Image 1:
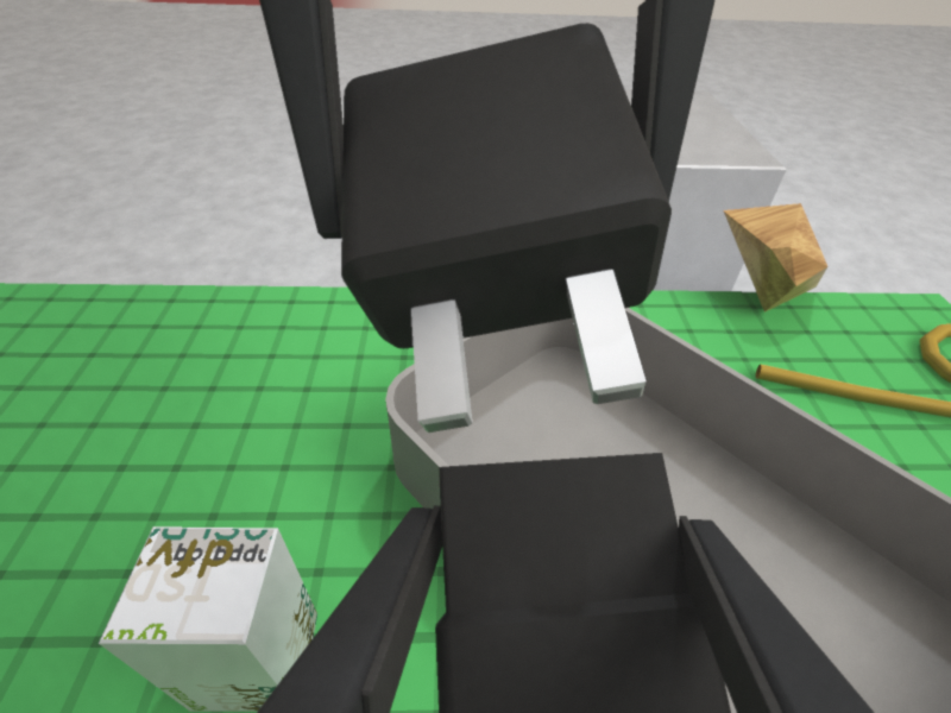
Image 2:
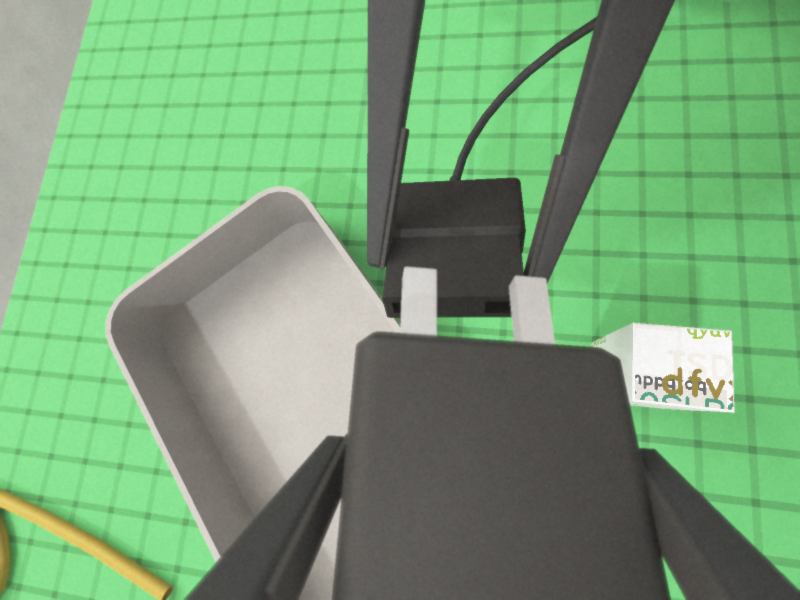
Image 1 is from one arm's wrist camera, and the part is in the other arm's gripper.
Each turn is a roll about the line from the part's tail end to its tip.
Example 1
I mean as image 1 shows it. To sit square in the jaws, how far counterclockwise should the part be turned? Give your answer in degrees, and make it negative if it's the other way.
-13
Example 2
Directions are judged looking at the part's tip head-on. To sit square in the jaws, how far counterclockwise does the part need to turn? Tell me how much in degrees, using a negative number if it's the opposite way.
-13
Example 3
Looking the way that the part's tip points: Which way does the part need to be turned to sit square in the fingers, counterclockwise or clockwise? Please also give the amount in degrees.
counterclockwise, 13°
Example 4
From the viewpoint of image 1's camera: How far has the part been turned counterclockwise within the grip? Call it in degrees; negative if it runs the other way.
13
